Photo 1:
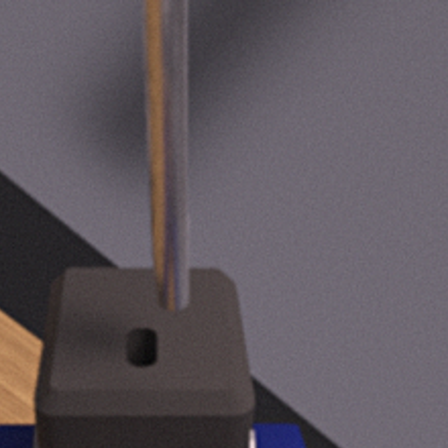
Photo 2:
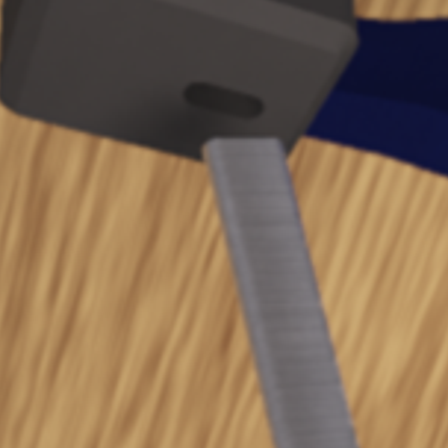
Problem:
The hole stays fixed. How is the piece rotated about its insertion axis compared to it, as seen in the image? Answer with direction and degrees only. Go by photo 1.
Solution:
counterclockwise 5 degrees

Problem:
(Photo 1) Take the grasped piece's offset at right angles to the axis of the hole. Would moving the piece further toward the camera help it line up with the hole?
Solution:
No

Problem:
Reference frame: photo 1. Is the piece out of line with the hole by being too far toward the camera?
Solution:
Yes

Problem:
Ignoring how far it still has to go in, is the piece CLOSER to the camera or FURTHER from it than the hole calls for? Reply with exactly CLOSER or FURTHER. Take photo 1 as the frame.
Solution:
CLOSER

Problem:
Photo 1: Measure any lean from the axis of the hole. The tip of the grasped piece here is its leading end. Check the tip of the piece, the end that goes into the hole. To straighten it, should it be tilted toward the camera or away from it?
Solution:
Toward the camera

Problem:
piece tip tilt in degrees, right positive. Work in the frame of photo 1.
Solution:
2

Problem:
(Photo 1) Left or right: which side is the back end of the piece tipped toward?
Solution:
Left

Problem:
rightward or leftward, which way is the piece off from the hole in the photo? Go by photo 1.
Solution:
rightward

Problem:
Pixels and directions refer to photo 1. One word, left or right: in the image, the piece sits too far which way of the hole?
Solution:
right
